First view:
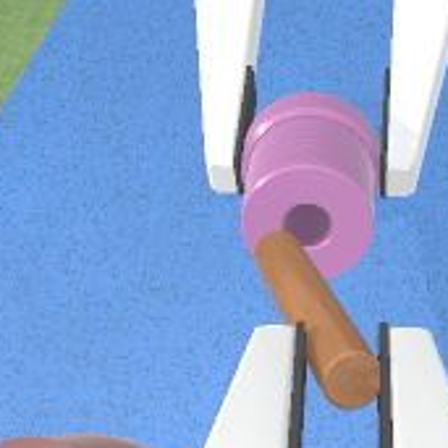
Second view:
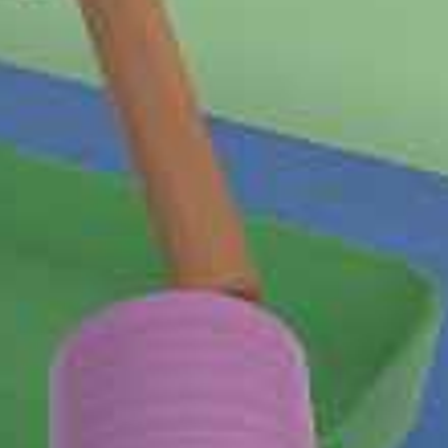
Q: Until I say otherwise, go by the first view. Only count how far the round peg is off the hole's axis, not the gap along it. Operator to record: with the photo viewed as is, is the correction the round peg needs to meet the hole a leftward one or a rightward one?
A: Rightward

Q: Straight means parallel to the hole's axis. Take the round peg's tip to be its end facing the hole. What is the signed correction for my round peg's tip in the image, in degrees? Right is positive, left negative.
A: 12°

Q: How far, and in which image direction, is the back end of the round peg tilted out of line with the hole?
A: 12° to the right

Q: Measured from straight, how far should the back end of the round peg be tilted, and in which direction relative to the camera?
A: 16°, away from the camera

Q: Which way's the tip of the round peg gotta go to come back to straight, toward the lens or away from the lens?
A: Toward

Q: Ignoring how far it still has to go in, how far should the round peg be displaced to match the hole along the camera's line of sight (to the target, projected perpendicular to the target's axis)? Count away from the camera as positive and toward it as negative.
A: -1 mm
